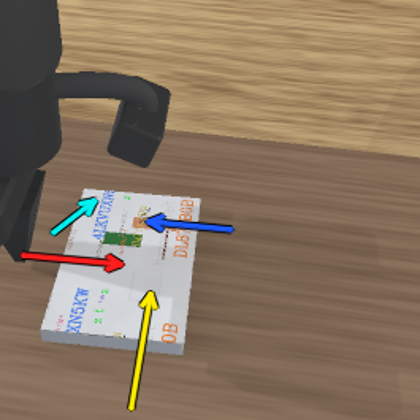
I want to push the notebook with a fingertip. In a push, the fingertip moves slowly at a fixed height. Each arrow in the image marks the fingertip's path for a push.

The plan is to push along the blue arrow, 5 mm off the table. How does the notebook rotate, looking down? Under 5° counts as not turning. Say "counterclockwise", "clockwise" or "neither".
counterclockwise
